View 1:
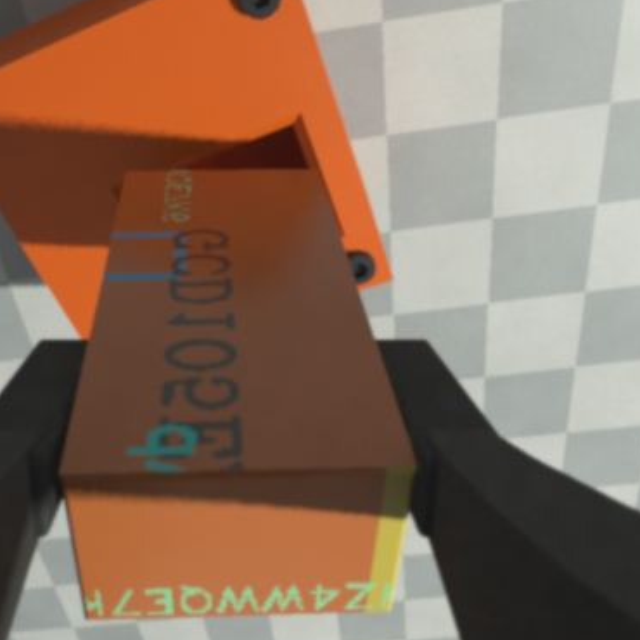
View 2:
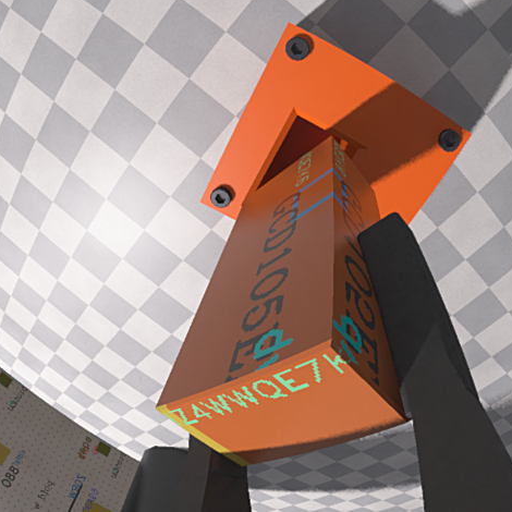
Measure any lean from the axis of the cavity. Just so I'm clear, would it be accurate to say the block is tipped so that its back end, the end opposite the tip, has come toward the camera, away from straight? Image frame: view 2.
No
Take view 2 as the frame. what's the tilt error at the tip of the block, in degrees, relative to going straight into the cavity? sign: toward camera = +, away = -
+3°
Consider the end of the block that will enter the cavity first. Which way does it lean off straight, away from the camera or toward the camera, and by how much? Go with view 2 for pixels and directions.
Toward the camera, 3°
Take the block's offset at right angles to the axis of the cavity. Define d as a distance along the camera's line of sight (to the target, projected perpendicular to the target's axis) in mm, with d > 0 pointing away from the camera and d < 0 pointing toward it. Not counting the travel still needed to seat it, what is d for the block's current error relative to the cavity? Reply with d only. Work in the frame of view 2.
1.0
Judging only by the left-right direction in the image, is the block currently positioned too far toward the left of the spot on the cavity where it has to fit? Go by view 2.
No
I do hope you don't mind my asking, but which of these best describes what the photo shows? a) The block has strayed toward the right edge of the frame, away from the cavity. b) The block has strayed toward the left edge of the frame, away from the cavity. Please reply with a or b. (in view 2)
a
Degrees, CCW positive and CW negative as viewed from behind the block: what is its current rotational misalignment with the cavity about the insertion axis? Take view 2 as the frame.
-22°
